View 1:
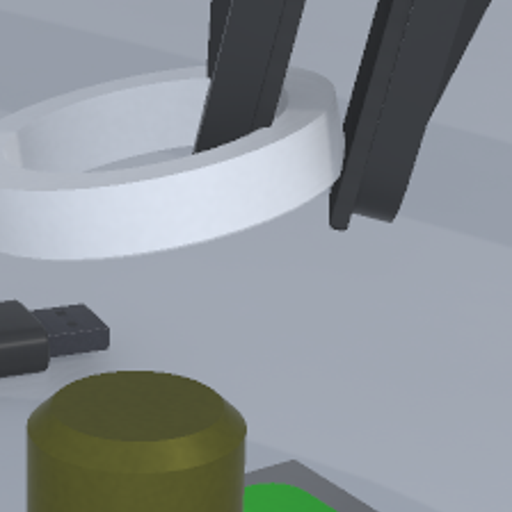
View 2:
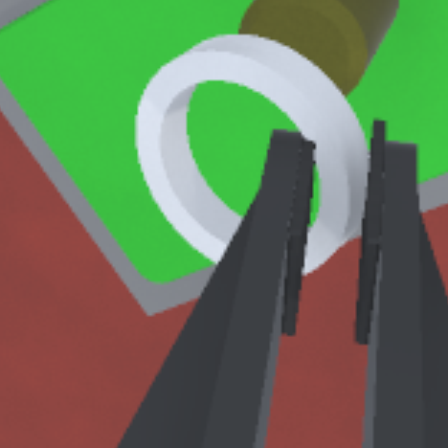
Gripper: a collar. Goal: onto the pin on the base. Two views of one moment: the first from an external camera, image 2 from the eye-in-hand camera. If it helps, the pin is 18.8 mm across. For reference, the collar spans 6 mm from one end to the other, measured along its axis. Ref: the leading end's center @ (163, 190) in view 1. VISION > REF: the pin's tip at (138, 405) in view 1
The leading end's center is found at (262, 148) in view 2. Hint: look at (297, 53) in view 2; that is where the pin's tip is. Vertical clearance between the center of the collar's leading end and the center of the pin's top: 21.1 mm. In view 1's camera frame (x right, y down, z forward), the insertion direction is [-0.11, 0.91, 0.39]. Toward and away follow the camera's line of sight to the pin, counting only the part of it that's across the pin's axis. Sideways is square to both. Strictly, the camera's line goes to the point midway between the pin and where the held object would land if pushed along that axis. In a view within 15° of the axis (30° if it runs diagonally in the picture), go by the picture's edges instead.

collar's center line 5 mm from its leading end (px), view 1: (150, 134)
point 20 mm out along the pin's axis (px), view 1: (142, 190)
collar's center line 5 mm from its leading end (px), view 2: (241, 165)
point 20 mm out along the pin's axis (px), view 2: (251, 121)
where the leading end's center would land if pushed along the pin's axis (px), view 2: (309, 74)
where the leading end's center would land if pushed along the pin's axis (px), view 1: (158, 420)
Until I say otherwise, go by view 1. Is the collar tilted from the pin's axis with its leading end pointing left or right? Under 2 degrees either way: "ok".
right
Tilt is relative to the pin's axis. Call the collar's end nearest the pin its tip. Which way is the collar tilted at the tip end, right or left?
Right
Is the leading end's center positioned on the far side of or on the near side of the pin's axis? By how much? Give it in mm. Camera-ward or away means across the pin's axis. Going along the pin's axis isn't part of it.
3.0 mm to the near side
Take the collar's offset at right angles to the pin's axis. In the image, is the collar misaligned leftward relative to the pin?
No
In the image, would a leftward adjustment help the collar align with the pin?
Yes
